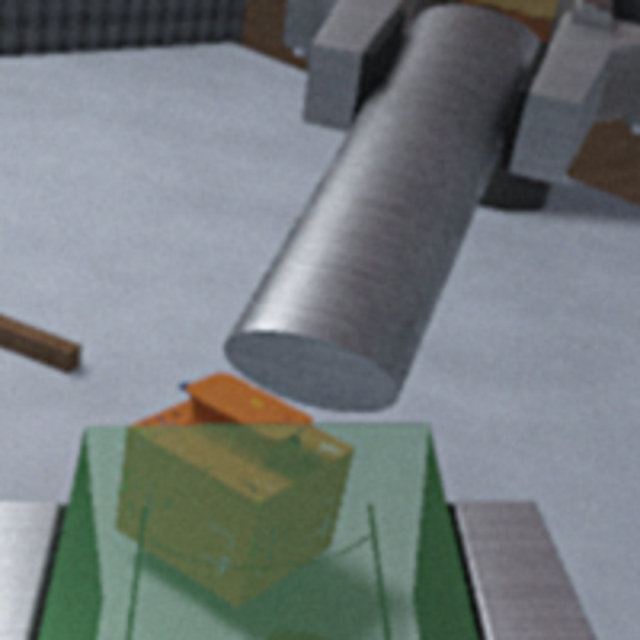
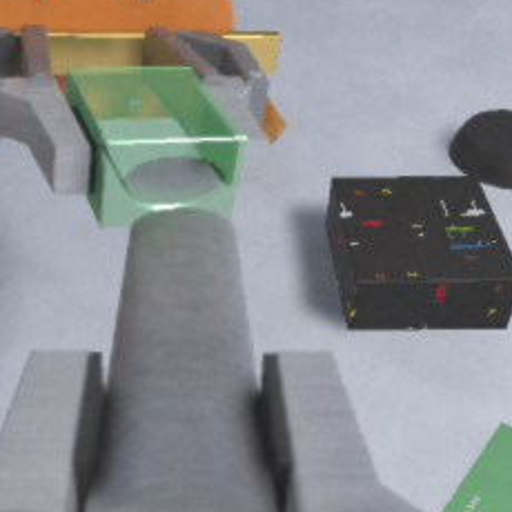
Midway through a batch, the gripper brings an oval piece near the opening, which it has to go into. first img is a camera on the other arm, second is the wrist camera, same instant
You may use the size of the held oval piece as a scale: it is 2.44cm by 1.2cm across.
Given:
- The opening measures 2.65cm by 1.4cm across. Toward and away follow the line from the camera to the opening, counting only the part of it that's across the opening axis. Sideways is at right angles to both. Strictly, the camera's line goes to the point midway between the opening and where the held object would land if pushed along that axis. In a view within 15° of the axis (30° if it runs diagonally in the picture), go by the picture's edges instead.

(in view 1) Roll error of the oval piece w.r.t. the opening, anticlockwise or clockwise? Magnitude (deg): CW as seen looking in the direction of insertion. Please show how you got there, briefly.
Across its tip, its midline runs from [224, 348] to [397, 396]
Matched to the opening, that would run from [224, 354] to [398, 390]
So it's rolled about 5° anticlockwise
Final answer: anticlockwise, 5°
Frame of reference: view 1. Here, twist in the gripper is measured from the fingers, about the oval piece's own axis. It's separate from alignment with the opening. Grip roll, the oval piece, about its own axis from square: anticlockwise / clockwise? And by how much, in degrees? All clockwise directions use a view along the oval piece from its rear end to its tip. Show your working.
Across its tip, its midline runs from [224, 348] to [397, 396]
Square in the fingers, that would run from [224, 348] to [397, 396]
So it's rolled about 0°
Final answer: 0°
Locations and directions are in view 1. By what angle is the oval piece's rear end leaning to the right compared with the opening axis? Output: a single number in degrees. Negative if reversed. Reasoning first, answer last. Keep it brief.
Tip at [309, 372]
50 mm back along its center line: [407, 177]
If it were straight, that would be at [298, 221]
The difference has a component of 107.5 px to the right
At about 6.18 px/mm, that's 107.5 / 6.18 = 17.4 mm
Its rear end leans asin(17.4 / 50) = 20° that way, so its tip points to the left
Final answer: +20
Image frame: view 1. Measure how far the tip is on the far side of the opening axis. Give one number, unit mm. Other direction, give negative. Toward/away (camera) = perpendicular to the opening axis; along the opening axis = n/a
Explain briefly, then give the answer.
View 1: tip at [309, 372], opening at [257, 514]
View 2: tip at [183, 231], opening at [173, 183]
Let g be the gap along the axis, d the offset away from view 1's camera, and s the offset to the right in view 1
s ≈ 7.1 mm
In view 1 it looks 18.6 mm out along the axis: 0.6 g - 0.8 d + 0.04 s = 18.6
In view 2 it looks 10.4 mm out along the axis: 0.58 g + 0.65 d - 0.49 s = 10.4
Solving: g = 26.9 mm, d = -2.7 mm
Final answer: -2.7
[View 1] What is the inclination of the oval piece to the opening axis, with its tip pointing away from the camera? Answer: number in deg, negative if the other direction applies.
+10
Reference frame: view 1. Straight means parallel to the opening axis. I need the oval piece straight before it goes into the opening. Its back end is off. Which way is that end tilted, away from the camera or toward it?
Toward the camera.
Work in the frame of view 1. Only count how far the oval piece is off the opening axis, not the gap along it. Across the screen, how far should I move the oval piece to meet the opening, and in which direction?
7.1 mm to the left
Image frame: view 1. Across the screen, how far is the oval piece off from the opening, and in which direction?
7.1 mm to the right
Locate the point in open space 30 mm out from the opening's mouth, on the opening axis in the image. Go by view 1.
[257, 381]
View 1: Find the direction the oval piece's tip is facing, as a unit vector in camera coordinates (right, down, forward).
[-0.34, 0.69, -0.64]
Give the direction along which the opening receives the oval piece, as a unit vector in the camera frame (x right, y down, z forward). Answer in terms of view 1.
[0.00, 0.59, -0.81]
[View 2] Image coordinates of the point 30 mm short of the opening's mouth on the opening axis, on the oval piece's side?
[213, 248]
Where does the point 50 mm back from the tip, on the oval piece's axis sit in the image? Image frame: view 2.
[182, 338]
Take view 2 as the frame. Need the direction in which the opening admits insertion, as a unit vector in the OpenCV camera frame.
[-0.32, -0.63, 0.71]
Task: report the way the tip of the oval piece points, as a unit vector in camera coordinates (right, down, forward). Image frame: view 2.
[0.00, -0.48, 0.88]
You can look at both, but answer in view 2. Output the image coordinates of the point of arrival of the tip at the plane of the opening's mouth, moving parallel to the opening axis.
[149, 174]
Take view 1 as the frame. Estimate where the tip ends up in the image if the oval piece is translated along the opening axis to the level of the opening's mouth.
[319, 491]
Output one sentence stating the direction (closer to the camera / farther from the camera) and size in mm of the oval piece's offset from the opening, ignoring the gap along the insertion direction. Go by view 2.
The oval piece is 6.4 mm closer to the camera.
